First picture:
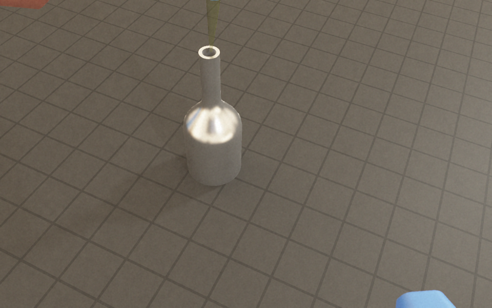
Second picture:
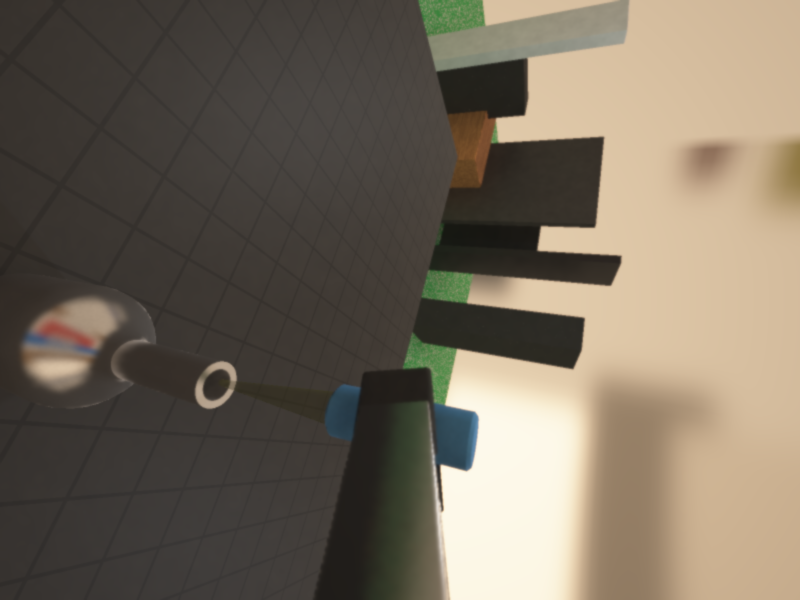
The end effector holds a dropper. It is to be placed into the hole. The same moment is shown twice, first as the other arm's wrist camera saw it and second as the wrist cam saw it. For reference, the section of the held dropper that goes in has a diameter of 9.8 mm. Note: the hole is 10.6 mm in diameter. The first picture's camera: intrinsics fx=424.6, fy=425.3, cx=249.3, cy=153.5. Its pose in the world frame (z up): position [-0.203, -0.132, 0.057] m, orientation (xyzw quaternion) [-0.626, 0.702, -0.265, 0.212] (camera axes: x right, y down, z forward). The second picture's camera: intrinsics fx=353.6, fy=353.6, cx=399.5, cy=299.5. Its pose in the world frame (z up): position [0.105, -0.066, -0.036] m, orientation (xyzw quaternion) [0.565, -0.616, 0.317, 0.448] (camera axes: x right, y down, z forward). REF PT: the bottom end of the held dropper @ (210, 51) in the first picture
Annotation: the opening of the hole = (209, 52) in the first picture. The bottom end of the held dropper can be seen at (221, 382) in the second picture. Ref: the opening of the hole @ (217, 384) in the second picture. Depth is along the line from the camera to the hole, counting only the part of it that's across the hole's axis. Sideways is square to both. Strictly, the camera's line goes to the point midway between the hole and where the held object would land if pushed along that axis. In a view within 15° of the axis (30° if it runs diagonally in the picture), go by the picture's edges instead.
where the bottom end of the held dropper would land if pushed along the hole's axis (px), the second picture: (220, 382)
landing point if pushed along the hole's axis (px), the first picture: (210, 51)
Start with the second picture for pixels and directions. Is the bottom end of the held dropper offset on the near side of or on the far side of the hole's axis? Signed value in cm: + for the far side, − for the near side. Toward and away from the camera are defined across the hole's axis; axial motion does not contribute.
0.09
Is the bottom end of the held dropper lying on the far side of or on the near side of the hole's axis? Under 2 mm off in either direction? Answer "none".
none
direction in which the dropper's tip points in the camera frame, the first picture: [-0.11, 0.64, 0.76]
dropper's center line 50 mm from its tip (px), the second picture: (354, 413)
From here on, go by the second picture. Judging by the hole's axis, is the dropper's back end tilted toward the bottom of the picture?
no
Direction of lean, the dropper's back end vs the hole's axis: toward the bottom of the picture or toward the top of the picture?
up
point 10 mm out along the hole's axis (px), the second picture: (239, 391)
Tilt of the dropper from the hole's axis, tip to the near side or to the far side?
near side
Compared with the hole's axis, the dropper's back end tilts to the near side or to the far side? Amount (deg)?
far side, 3°
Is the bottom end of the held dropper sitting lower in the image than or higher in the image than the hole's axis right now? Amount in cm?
higher, 0.11 cm
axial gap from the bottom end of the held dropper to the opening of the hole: 0.02 cm
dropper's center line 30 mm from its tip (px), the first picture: (212, 14)
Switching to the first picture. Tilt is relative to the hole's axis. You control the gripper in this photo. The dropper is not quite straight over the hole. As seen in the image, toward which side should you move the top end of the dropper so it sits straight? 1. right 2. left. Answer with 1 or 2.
2
